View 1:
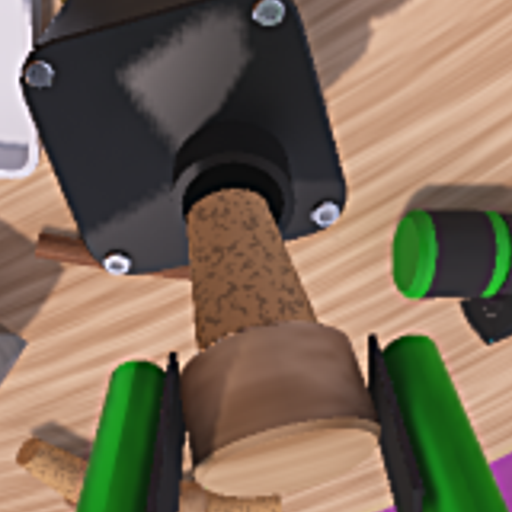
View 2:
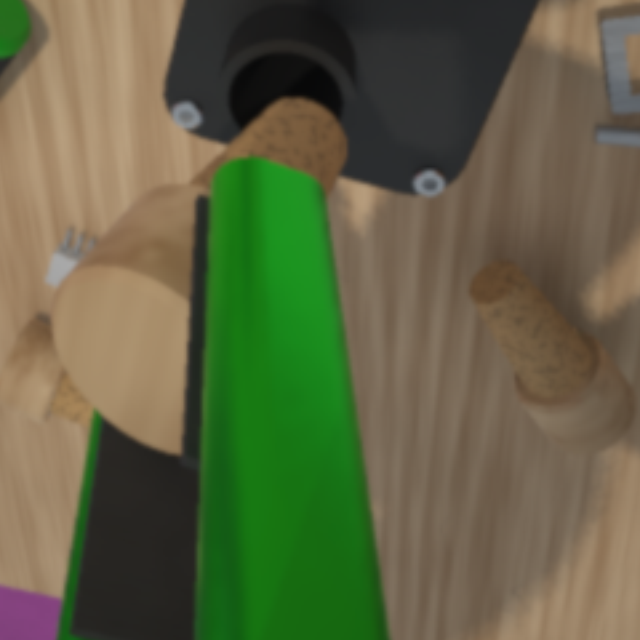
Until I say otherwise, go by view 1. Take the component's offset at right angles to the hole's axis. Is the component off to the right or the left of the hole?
It's off to the left.

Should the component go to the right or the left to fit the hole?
It should go to the right.

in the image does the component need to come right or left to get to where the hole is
right

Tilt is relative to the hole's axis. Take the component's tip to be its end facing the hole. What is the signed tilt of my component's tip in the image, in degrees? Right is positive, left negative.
-9°

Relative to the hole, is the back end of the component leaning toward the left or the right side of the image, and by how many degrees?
Toward the right side, 9 degrees

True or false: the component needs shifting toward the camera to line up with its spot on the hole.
False

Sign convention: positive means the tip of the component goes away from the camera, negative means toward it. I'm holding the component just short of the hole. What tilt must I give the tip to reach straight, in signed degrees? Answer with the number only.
17

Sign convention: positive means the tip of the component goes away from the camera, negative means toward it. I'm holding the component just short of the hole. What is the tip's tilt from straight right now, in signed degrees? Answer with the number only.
-17
